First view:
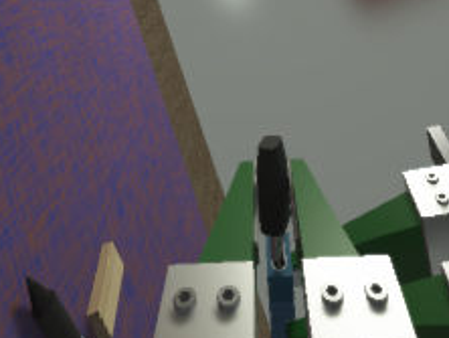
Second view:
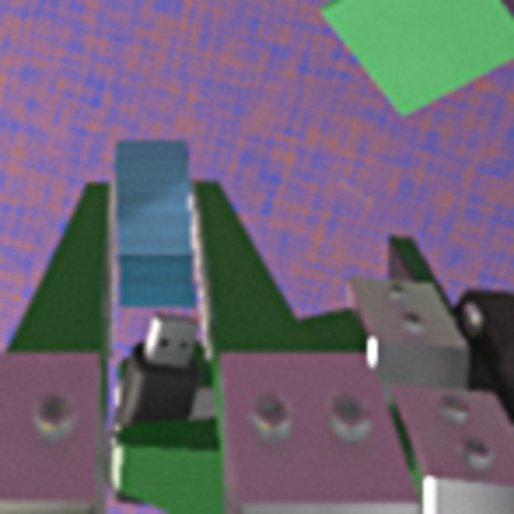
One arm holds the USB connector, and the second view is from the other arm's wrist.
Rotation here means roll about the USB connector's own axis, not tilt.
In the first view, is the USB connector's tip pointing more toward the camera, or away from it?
away
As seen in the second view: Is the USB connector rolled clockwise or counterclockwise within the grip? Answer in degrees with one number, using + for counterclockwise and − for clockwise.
15.4
